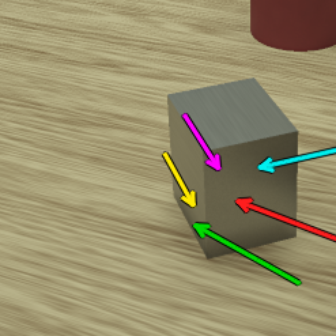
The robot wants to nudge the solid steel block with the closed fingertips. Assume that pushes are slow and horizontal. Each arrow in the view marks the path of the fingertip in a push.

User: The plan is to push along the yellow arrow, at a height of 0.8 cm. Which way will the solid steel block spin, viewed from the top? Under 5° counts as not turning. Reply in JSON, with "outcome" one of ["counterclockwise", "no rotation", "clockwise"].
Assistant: {"outcome": "counterclockwise"}

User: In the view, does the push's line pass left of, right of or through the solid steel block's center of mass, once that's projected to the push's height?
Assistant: Left of it

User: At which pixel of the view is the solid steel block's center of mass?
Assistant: [231, 165]

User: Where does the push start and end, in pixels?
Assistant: From [165, 154] to [193, 204]
